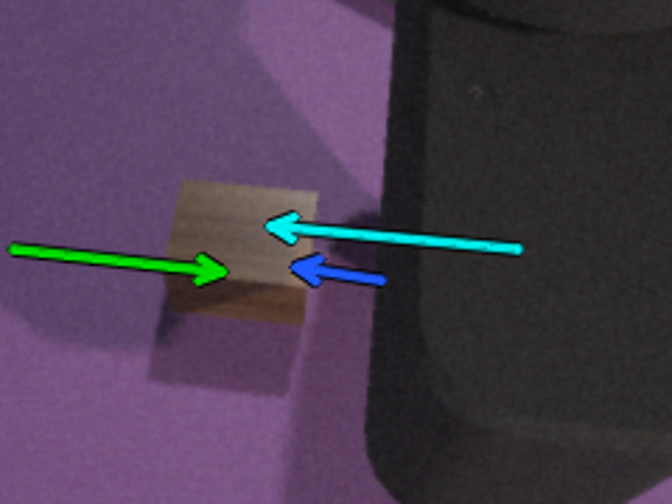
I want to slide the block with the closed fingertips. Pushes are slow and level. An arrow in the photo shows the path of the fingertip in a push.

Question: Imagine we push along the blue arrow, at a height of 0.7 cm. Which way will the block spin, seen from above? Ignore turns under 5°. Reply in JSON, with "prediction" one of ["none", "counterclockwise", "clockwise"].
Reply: {"prediction": "none"}
